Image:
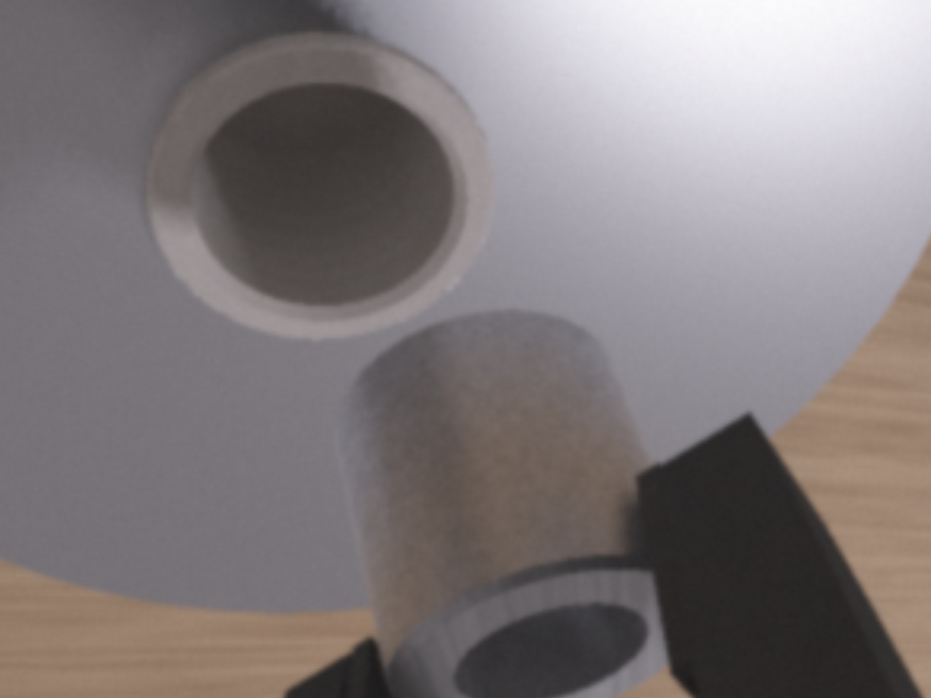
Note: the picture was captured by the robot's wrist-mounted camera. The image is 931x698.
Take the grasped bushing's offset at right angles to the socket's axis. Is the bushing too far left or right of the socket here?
right
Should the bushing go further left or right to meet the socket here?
left
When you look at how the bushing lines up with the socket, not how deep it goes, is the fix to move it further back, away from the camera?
No
